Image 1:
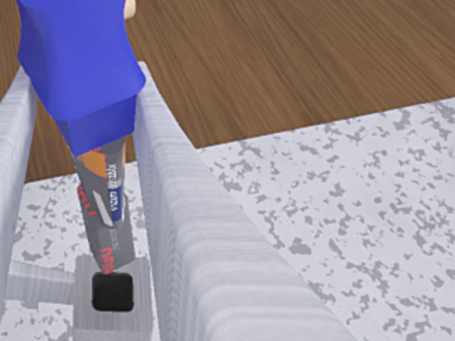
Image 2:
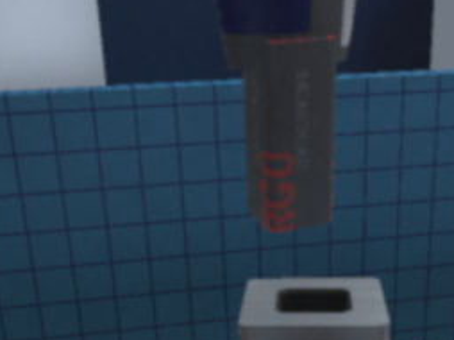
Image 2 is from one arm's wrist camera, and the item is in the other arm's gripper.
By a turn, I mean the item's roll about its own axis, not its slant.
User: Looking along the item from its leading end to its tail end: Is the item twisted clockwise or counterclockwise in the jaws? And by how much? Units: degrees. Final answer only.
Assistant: 24° clockwise
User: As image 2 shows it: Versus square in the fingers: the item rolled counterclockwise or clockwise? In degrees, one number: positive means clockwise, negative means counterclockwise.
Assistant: -24
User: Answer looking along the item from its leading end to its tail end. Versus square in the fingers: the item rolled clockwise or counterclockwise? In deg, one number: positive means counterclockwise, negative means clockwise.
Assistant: -24
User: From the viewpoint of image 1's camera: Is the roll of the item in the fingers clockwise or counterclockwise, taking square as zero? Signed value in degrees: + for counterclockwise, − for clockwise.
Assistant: 24
